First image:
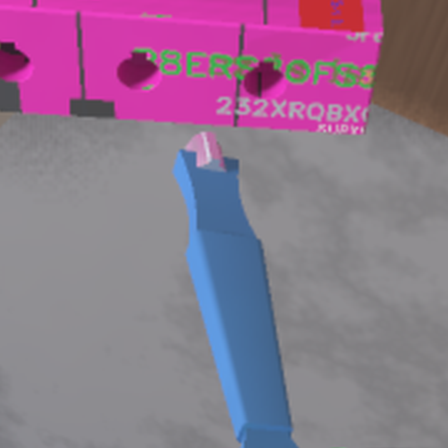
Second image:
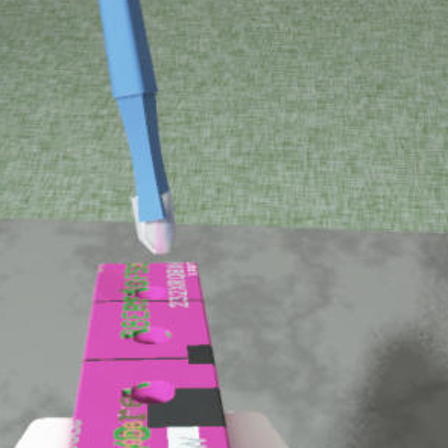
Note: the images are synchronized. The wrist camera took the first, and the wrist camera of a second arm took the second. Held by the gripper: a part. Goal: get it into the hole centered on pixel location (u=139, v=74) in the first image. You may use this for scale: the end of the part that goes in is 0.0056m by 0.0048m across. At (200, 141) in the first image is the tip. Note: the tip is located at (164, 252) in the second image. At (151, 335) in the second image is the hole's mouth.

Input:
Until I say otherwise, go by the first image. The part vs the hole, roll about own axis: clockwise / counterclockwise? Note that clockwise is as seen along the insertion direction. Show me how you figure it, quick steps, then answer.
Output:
Across its tip, its midline runs from (191, 139) to (208, 143)
Matched to the hole, that would run from (191, 141) to (209, 141)
So it's rolled about 14° clockwise
So: Clockwise
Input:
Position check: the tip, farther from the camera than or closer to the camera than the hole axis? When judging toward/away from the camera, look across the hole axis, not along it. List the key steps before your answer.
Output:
The first image: tip at (200, 141), hole at (139, 74)
The second image: tip at (164, 252), hole at (151, 335)
Let g be the gap along the axis, d the offset away from the first image's camera, and s the offset to the right in the first image
s ≈ 8.0 mm
In the first image it looks 7.3 mm out along the axis: 0.66 g + 0.75 d - 0.03 s = 7.3
In the second image it looks 11.8 mm out along the axis: 0.91 g - 0.01 d + 0.42 s = 11.8
Solving: g = 9.3 mm, d = 1.9 mm
So: Farther
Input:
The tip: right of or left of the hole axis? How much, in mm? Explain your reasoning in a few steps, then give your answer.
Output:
Tip at (200, 141), hole at (139, 74)
Gap along the axis ≈ 9.3 mm
Pushed straight in, it lands at (201, 90)
Its miss has a component of 63.4 px right
Scale that way ≈ 7.89 px/mm
Offset = 63.4 / 7.89 = 8.0 mm
So: Right, 8.0 mm
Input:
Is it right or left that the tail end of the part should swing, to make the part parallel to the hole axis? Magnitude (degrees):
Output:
Left, 8°
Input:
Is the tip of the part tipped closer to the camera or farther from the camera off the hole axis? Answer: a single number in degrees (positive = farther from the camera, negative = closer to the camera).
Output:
10
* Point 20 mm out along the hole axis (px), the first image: (130, 188)
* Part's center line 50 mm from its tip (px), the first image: (265, 435)
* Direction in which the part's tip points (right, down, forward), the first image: [-0.22, -0.72, 0.66]
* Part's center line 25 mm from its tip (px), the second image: (131, 65)
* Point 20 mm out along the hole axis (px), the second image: (148, 191)
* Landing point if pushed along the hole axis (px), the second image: (164, 312)
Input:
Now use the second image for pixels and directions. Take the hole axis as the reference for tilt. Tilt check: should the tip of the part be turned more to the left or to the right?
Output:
left
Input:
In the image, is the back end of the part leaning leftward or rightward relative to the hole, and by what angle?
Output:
Leftward, 9°
